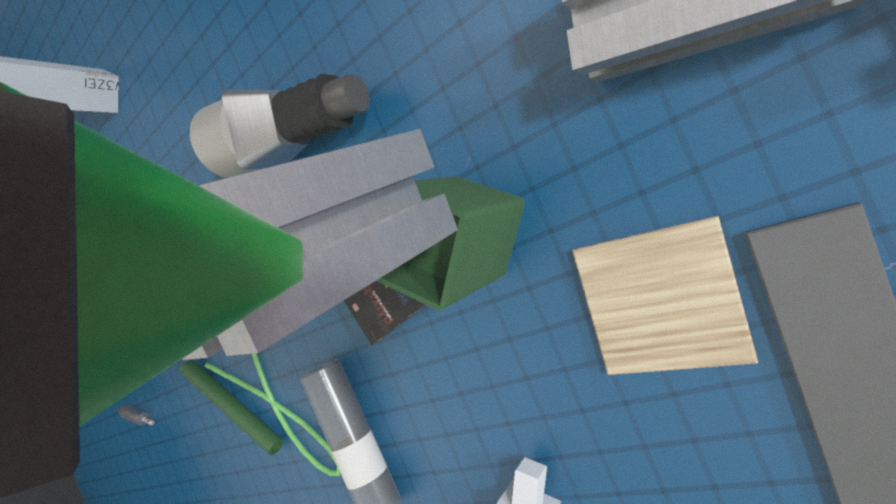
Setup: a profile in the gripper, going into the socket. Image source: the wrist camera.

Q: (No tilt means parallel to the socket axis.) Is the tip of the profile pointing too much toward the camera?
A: Yes
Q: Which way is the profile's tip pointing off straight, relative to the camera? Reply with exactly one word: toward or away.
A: toward
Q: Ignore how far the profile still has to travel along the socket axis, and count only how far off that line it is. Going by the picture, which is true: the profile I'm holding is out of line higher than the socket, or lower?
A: higher
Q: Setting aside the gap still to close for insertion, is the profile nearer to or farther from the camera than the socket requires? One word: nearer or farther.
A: nearer
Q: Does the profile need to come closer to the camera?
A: No.
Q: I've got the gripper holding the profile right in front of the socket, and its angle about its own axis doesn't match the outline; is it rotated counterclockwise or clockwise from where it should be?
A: It's rotated 32° counterclockwise from where it should be.
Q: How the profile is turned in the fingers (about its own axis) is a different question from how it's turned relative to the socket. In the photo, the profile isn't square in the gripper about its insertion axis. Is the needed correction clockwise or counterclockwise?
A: Clockwise
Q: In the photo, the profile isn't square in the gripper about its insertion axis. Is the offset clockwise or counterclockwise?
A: Counterclockwise
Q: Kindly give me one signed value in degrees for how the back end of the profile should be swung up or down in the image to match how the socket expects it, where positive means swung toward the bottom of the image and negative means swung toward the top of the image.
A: -9°
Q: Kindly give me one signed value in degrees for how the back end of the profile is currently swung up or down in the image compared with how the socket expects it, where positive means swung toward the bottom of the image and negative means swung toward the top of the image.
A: +9°
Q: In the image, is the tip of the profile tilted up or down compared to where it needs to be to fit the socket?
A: up
